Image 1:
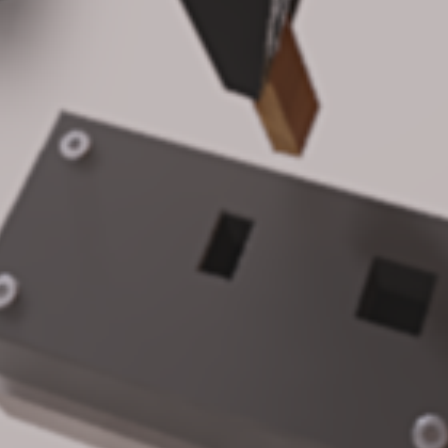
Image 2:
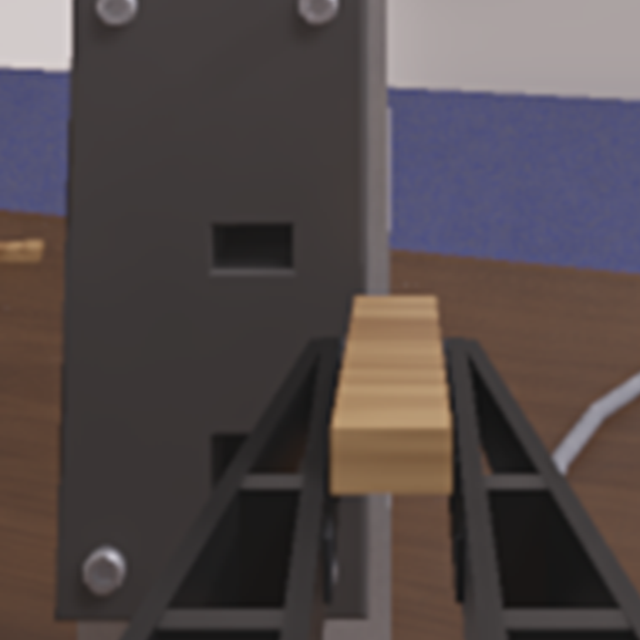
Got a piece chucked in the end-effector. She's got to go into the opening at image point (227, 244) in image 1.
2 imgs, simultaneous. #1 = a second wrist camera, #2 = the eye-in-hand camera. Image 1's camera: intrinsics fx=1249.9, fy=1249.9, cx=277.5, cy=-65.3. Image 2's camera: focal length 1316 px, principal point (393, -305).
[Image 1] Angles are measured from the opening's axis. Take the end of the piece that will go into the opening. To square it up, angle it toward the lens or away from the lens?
Away from the lens
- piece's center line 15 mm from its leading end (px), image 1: (274, 69)
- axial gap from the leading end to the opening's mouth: 6.9 mm
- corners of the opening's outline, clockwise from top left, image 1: (223, 210), (255, 219), (231, 280), (198, 270)
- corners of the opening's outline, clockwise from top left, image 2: (212, 225), (293, 225), (292, 270), (211, 271)

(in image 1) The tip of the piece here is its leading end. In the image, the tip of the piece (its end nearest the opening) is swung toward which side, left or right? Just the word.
right

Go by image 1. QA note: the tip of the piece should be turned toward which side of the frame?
Left
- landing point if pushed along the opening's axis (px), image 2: (395, 296)
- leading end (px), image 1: (297, 129)
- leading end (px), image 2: (395, 317)
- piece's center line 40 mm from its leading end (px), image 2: (392, 428)
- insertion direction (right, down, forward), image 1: [0.11, 0.61, 0.79]
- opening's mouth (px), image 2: (252, 248)
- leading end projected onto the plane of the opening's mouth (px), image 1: (302, 153)
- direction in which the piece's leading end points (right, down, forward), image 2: [0.01, 0.25, 0.97]
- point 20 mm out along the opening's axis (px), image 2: (230, 304)

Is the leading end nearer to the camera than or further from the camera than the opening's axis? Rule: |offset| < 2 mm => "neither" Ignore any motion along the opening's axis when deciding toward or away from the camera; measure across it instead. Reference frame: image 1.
further

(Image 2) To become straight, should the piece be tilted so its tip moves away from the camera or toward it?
It should be tilted so its tip moves toward the camera.
